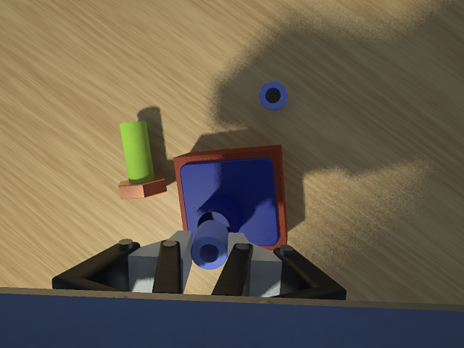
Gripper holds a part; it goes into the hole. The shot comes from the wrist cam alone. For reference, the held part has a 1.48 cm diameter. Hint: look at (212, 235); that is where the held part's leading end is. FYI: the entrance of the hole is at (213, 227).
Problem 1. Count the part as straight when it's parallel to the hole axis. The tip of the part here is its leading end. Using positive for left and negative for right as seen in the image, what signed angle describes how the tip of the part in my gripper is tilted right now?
11°
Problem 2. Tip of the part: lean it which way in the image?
Right
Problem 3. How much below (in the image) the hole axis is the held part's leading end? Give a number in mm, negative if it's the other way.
0
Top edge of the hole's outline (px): (213, 211)
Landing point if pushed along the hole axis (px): (216, 228)
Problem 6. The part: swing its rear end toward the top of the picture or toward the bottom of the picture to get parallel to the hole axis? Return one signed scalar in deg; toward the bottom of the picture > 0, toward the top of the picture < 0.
-1
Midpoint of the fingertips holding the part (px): (210, 248)
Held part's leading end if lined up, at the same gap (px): (208, 234)
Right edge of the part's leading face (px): (228, 235)
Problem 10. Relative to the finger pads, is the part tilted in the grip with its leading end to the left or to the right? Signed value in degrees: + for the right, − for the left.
0
